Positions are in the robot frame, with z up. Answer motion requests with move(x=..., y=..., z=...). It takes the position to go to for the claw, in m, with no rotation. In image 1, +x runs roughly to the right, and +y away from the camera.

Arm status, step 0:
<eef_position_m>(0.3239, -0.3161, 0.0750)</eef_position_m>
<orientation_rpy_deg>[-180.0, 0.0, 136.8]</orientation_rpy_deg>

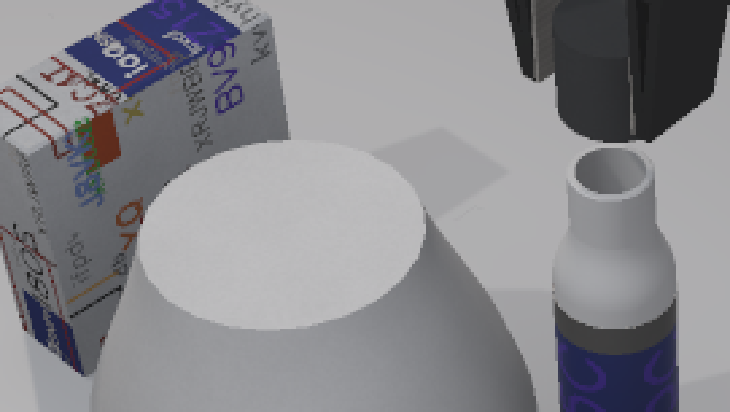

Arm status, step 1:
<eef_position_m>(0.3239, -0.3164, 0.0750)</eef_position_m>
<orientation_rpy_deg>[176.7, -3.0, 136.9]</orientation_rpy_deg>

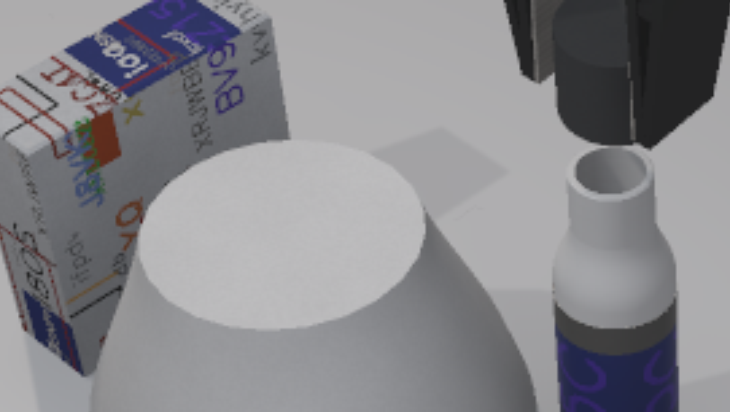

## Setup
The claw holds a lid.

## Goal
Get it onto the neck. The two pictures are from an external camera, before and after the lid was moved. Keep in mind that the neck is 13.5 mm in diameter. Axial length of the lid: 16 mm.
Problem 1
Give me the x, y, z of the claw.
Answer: (0.3239, -0.3164, 0.0750)
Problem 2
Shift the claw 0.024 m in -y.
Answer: move(x=0.3239, y=-0.3404, z=0.0750)
